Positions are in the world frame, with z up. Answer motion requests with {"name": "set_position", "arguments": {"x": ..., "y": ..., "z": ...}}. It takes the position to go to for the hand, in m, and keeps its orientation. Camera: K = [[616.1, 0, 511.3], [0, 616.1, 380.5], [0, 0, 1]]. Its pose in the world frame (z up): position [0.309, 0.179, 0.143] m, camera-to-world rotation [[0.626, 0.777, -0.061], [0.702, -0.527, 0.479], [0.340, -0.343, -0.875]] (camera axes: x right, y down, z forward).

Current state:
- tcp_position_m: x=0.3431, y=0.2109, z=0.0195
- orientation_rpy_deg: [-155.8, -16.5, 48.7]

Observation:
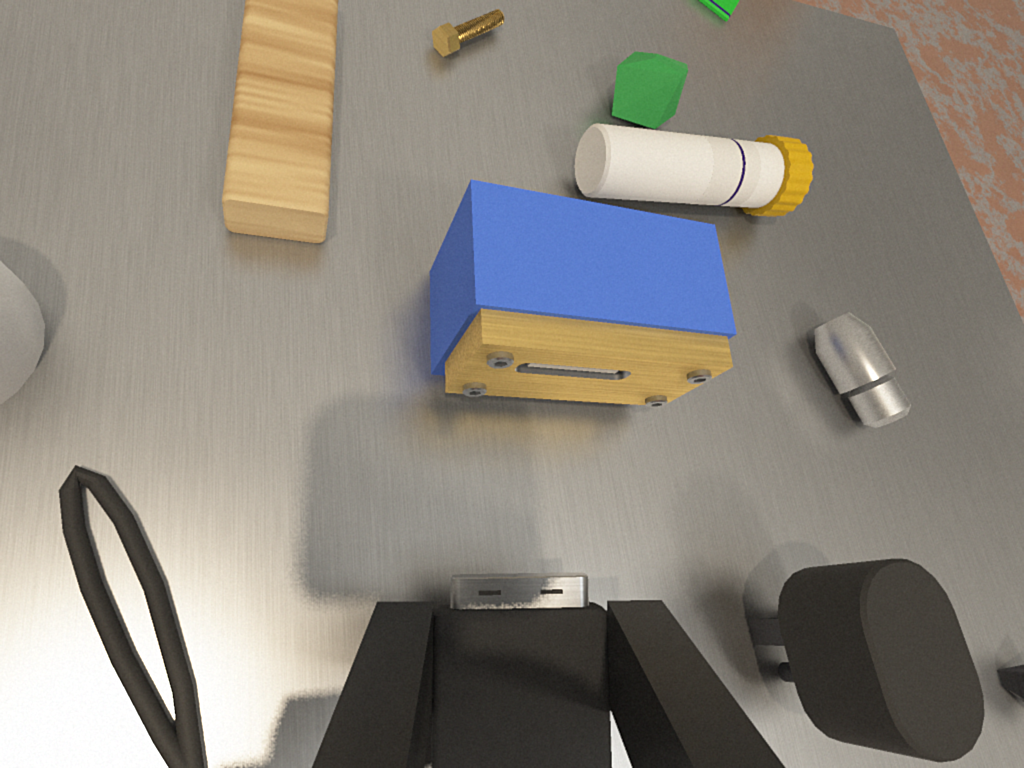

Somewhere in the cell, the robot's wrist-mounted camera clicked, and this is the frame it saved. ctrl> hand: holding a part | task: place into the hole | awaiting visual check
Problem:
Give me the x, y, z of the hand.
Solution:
x=0.3431, y=0.2109, z=0.0195

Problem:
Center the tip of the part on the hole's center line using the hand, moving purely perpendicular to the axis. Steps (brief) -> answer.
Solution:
Now at x=0.3431, y=0.2109, z=0.0195
Move by x=0.0089, y=0.0113, z=0.0043
x: 0.3431 + 0.0089 = 0.3520
y: 0.2109 + 0.0113 = 0.2222
z: 0.0195 + 0.0043 = 0.0238
So: {"name": "set_position", "arguments": {"x": 0.3520, "y": 0.2222, "z": 0.0238}}

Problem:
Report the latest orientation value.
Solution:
[-155.8, -16.5, 48.7]
